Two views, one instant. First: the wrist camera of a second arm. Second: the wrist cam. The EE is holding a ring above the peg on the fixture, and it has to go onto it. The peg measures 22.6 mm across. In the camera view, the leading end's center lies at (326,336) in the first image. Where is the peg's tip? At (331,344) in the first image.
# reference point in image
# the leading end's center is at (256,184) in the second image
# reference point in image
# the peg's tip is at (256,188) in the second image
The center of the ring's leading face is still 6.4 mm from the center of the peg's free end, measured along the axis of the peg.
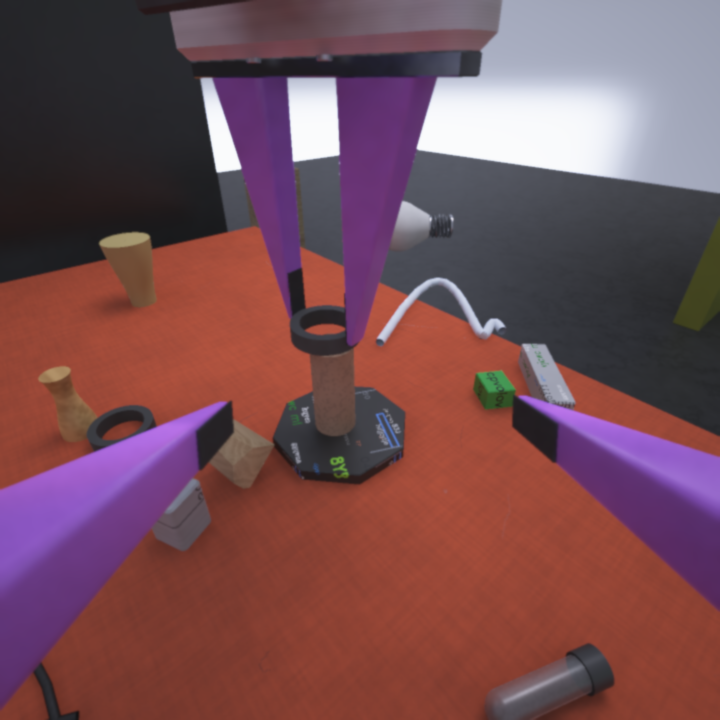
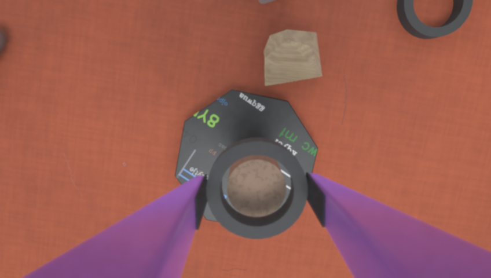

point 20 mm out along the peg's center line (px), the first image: (329,309)
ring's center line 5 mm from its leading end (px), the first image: (325,328)
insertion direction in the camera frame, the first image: [0.01, 0.84, 0.55]
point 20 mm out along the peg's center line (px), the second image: (259,206)
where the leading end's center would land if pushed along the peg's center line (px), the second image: (255,179)
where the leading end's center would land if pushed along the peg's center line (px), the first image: (326,348)

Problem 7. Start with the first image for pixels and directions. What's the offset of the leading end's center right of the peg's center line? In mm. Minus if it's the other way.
-2.4

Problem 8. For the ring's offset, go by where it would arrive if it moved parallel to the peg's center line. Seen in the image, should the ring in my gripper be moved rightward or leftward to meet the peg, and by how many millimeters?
Rightward, 2.4 mm

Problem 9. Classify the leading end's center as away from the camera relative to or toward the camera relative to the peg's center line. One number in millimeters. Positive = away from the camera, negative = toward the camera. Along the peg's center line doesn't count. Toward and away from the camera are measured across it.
-2.9

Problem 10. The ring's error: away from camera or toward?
Toward the camera.

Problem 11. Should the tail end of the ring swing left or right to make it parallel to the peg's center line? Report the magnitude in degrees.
left, 0.9 degrees

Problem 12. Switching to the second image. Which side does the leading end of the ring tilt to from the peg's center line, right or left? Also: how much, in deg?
right, 1.0 degrees

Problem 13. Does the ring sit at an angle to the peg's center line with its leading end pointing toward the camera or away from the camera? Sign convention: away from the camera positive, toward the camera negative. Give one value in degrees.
-0.2
